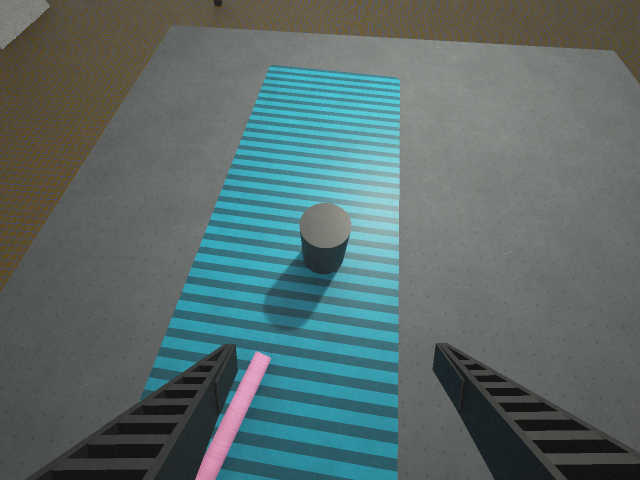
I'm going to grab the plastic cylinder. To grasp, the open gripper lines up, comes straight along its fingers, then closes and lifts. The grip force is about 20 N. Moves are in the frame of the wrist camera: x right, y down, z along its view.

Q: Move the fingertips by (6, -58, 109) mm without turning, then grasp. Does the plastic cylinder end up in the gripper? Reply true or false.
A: true

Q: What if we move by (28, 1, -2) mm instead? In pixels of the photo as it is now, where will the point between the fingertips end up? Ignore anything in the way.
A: (392, 360)

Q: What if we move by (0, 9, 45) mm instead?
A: (331, 340)
